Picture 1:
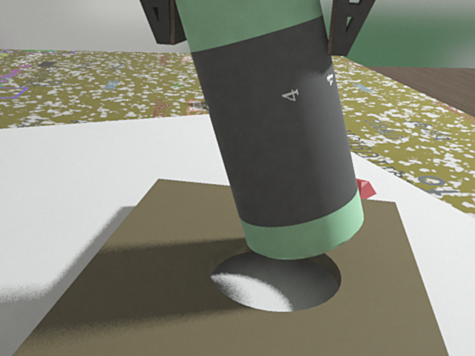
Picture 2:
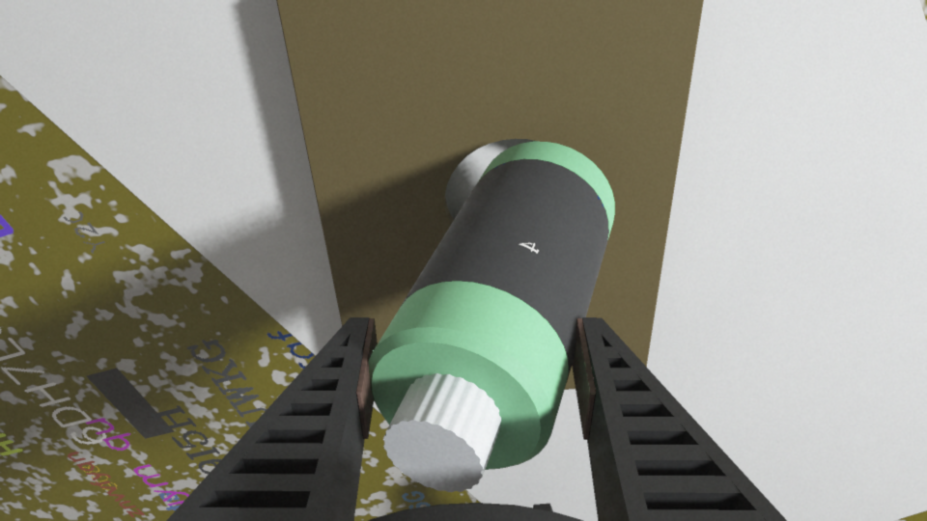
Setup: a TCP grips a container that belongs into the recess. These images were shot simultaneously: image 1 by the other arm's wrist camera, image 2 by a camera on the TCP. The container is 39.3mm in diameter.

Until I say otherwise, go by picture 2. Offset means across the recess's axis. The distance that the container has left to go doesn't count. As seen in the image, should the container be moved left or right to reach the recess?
Left
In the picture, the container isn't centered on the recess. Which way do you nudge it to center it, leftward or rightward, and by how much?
Leftward, 9 mm
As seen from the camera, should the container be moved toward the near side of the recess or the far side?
far
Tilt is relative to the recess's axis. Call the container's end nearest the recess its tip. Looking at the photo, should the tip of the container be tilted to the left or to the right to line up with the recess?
To the left.
